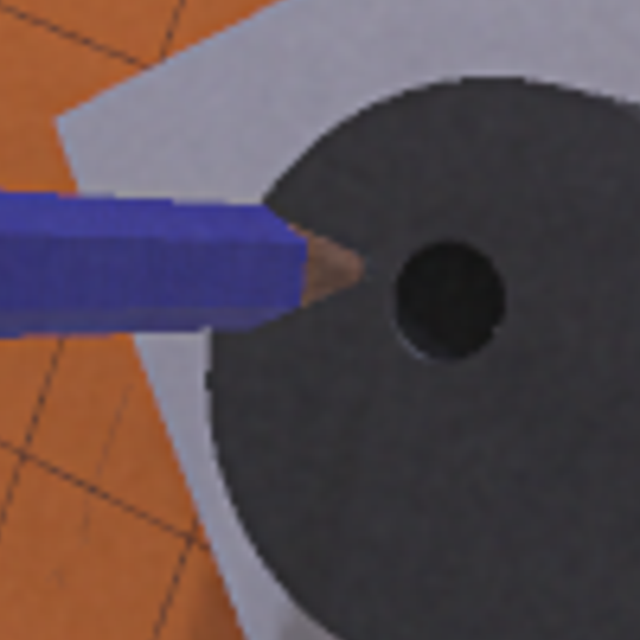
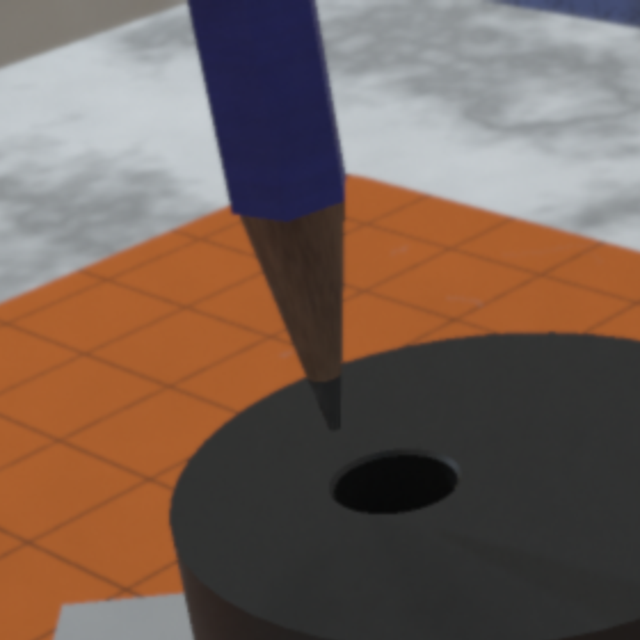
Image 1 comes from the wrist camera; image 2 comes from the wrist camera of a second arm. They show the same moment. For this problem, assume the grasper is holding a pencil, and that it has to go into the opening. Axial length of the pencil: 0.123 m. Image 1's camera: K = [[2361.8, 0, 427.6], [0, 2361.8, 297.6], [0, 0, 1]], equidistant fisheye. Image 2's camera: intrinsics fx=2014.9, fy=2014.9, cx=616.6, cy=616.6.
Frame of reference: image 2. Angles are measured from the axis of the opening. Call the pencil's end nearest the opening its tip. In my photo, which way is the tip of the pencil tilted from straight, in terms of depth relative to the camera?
Away from the camera
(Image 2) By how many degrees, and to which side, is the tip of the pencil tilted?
2° to the right
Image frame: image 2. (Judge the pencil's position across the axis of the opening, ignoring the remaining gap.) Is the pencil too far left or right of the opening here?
left
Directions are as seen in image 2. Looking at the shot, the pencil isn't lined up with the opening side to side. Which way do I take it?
Right
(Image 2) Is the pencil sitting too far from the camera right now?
No
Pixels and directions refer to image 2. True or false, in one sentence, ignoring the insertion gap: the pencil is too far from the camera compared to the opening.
False, it is not too far from the camera.
